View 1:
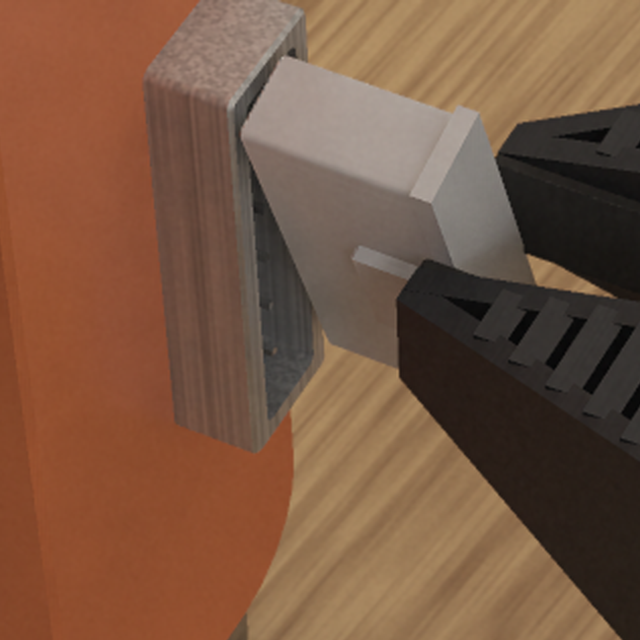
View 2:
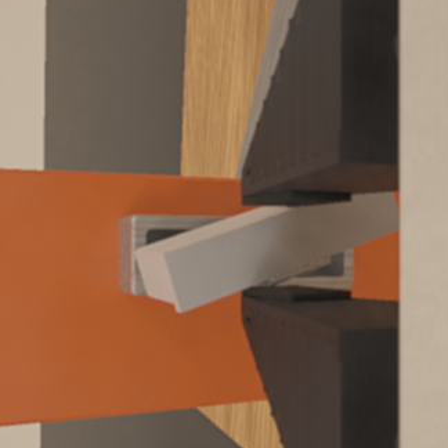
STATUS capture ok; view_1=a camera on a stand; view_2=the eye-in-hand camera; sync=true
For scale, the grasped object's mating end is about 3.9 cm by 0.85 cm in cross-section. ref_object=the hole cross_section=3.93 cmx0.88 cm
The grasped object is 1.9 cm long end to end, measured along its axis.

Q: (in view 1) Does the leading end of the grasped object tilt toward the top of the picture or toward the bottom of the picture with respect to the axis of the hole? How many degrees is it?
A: up, 0.4 degrees

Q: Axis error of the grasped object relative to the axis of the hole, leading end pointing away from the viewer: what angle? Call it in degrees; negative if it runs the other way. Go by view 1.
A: 1.2

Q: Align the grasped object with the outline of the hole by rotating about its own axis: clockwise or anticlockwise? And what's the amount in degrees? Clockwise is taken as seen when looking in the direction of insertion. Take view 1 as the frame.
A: clockwise, 18.0 degrees

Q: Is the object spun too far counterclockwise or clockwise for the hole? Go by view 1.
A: Counterclockwise

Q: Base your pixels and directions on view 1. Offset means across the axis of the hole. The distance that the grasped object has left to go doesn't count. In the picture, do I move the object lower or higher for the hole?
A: Move it lower in the picture.

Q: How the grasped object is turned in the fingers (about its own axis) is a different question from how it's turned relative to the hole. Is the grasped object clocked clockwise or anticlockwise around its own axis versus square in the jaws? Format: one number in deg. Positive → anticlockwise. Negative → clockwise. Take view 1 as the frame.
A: 18.0
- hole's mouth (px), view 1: [281, 239]
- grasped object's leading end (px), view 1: [306, 204]
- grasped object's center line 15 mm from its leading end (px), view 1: [458, 259]
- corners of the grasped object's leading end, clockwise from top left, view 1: [282, 50], [369, 268], [328, 346], [236, 134]
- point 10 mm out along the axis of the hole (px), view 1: [383, 276]
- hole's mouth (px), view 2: [251, 254]
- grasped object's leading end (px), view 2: [242, 238]
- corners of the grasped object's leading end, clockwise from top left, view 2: [133, 249], [327, 184], [339, 228], [148, 298]
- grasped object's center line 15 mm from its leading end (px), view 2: [281, 239]
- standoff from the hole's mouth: 1.0 mm
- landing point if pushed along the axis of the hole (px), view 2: [240, 238]
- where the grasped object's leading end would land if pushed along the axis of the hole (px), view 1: [295, 200]

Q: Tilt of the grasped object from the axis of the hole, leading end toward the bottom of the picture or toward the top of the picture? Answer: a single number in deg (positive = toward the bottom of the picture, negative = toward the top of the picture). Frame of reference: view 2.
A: -1.0
